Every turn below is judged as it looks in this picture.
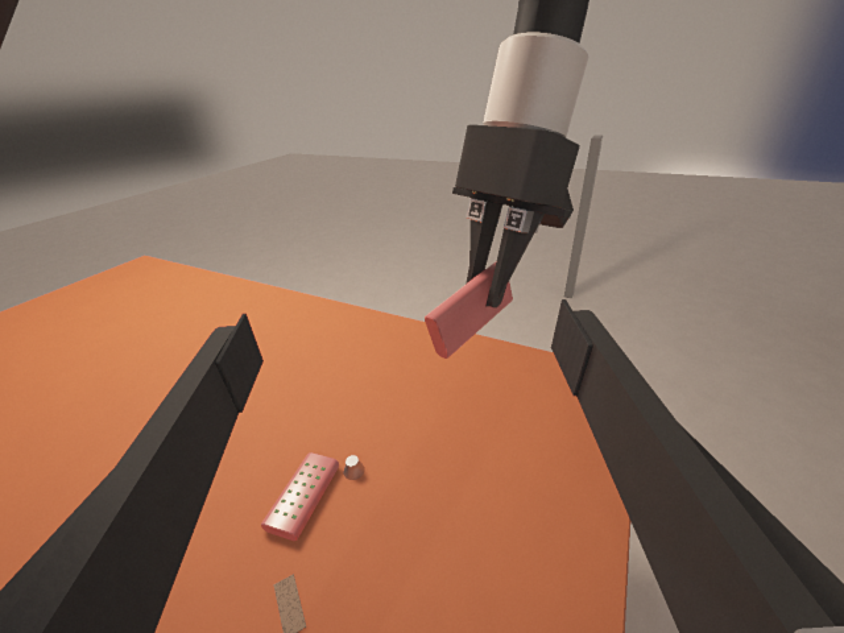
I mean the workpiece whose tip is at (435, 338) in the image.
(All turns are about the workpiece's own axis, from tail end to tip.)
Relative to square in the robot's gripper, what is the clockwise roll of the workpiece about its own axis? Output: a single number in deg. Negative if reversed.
-10.8

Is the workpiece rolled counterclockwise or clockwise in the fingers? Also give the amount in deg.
10.8° counterclockwise

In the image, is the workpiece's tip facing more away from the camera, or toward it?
Toward
